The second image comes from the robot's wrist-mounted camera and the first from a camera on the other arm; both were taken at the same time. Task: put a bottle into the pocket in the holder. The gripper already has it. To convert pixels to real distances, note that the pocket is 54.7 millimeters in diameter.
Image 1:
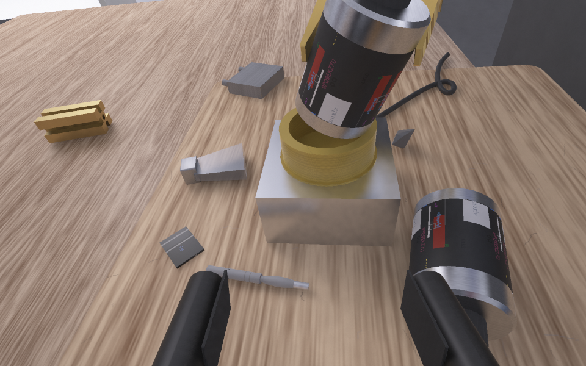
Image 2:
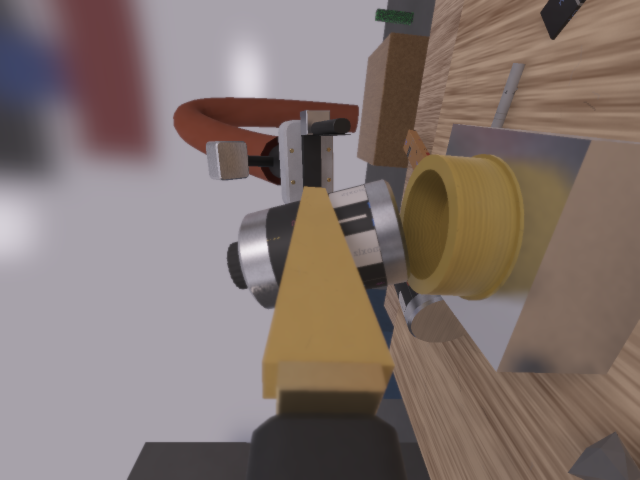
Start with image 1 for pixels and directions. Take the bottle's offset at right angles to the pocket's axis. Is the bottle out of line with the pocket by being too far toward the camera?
Yes
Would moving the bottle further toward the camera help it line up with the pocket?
No
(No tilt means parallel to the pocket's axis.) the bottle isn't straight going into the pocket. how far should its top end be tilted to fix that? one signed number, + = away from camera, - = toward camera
+7°
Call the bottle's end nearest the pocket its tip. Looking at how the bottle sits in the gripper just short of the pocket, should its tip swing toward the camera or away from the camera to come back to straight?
Its tip should swing 7° toward the camera.
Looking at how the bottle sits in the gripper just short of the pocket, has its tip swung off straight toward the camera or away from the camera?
Its tip has swung 7° away from the camera.
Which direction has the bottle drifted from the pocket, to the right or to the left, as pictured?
It has drifted to the right.
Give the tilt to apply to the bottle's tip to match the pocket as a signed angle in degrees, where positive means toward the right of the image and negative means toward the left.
+20°
